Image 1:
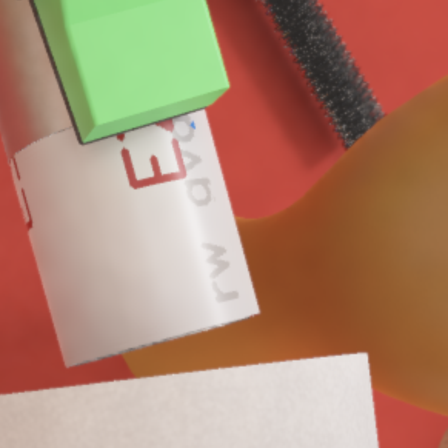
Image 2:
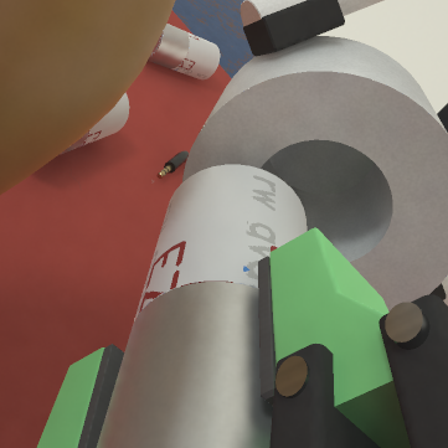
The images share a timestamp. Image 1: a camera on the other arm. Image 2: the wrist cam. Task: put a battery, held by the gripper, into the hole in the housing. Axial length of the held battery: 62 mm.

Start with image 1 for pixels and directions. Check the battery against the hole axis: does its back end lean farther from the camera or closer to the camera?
closer

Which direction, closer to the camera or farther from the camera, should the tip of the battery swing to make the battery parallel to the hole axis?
closer

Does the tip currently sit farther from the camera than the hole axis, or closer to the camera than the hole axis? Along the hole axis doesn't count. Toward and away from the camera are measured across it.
farther

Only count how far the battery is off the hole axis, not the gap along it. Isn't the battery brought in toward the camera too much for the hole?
No

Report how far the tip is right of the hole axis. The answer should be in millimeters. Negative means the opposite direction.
+5
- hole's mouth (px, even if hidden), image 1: (136, 380)
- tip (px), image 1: (163, 342)
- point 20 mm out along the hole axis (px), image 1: (120, 245)
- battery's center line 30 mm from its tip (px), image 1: (114, 165)
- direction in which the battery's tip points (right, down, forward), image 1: [0.27, 0.96, 0.04]
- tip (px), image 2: (236, 222)
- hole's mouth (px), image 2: (320, 205)
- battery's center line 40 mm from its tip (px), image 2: (219, 383)
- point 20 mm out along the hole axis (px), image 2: (319, 256)
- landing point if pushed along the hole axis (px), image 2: (239, 209)
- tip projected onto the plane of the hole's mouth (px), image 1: (167, 377)
